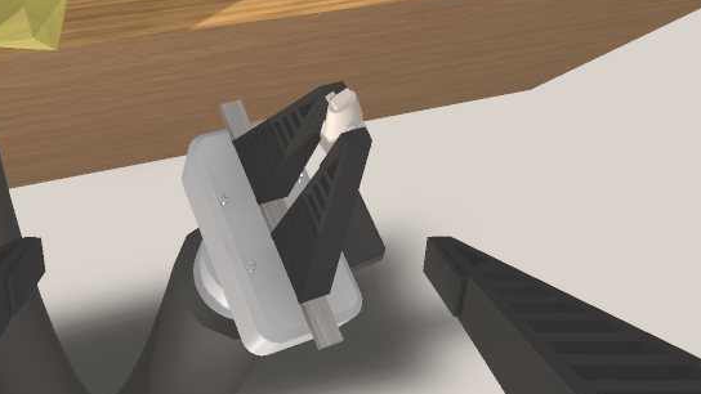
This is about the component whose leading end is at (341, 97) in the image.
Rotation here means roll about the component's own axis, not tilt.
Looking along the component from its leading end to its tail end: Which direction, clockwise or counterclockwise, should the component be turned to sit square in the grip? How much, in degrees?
10° clockwise
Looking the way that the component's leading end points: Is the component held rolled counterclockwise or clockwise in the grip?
Clockwise
